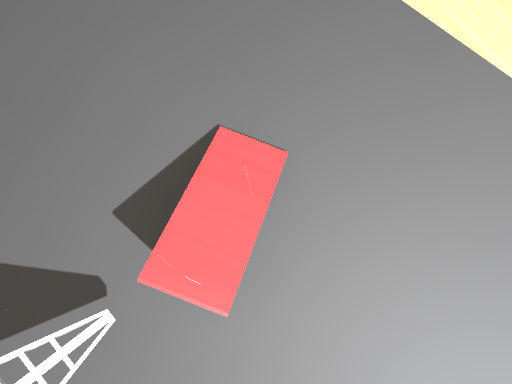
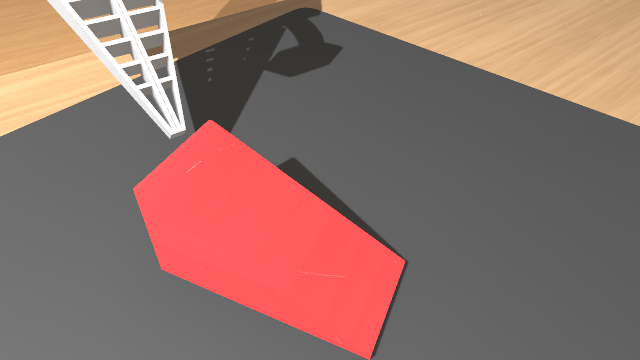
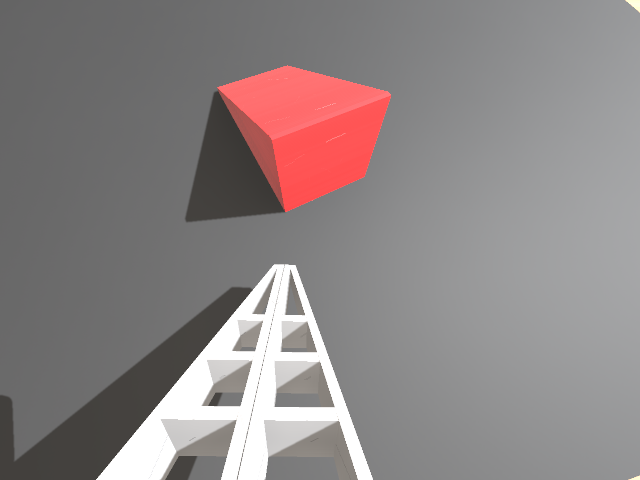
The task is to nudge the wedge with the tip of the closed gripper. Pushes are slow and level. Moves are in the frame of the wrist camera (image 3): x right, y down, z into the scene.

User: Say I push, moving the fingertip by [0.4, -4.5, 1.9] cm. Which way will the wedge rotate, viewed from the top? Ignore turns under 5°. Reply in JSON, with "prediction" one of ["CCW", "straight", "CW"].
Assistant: {"prediction": "straight"}
